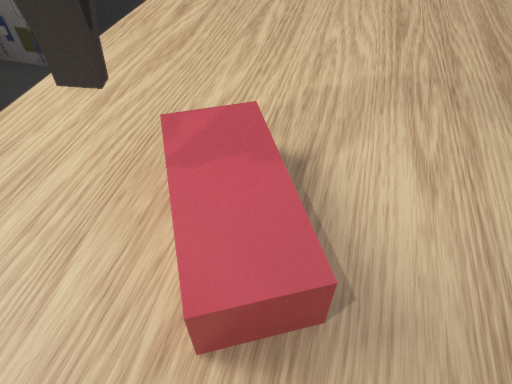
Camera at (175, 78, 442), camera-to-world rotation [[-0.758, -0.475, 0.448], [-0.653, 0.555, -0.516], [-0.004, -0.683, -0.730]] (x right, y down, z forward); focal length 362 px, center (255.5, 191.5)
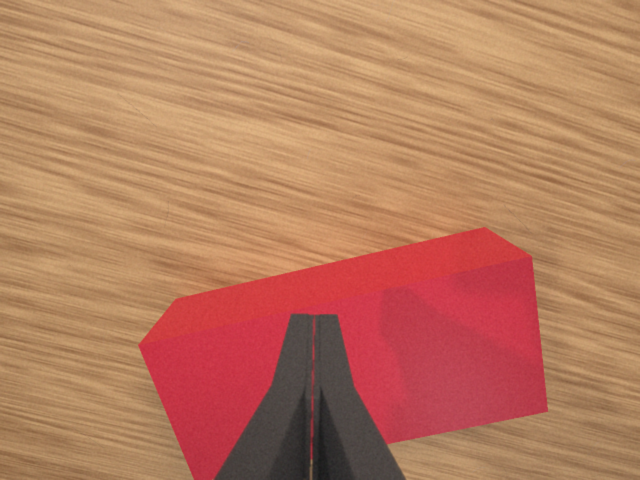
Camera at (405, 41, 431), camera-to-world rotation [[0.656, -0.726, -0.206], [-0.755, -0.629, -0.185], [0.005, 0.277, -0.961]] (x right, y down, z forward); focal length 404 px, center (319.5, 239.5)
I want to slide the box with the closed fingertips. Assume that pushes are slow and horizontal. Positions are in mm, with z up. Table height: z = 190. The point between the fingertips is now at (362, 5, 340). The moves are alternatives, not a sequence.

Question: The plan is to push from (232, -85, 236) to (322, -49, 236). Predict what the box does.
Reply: It slides, and turns clockwise by about 20° (seen from above).

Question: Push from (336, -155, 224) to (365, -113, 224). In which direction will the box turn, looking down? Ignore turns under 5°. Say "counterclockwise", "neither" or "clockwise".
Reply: counterclockwise

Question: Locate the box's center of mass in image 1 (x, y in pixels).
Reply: (231, 205)

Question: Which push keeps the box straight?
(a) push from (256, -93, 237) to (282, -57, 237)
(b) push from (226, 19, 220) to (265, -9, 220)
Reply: (b)

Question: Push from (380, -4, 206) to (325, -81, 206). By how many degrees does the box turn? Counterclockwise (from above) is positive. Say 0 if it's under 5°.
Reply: -32

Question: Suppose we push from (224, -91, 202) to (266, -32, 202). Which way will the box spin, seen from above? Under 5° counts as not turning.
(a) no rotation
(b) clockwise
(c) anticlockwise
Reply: b
